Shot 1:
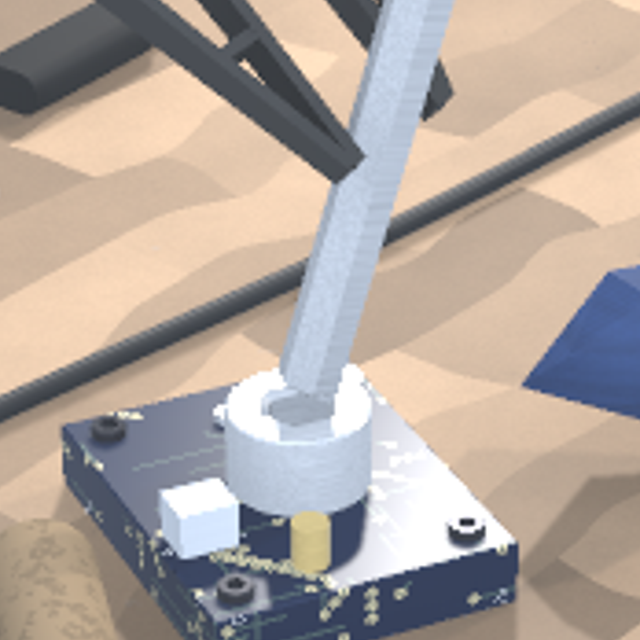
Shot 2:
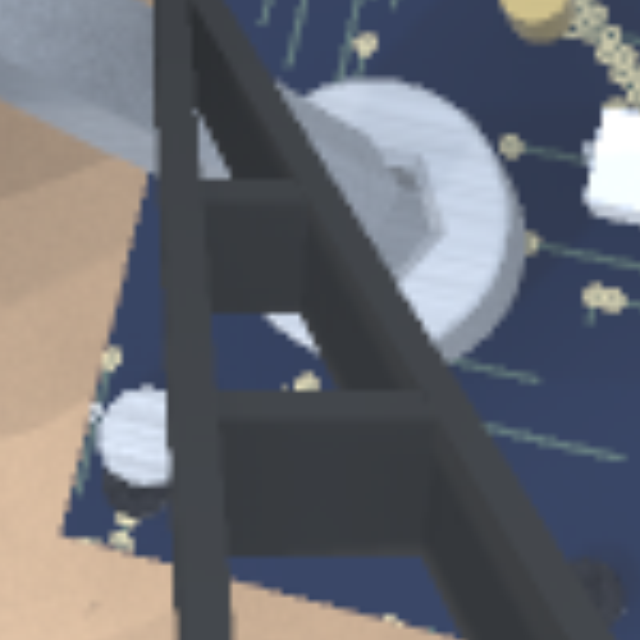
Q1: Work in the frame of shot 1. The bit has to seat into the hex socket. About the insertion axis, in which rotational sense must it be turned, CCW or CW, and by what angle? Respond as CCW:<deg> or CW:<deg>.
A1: CW:14

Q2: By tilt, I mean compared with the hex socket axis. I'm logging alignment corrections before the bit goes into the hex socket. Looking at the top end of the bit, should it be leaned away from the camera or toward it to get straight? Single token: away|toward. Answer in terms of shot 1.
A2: toward

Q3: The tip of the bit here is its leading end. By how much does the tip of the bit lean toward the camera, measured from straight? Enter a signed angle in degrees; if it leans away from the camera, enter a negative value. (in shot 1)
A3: 6°

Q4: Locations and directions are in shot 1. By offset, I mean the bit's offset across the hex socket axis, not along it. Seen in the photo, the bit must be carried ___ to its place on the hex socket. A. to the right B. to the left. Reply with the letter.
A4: B

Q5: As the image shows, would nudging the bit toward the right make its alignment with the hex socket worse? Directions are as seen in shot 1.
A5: Yes

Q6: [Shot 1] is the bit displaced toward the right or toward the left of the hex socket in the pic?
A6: toward the right

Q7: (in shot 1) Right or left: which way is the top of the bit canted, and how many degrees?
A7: Right, 16 degrees

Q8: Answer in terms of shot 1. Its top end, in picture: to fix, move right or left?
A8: left

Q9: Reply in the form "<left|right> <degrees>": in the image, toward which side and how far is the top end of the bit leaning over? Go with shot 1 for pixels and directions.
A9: right 16
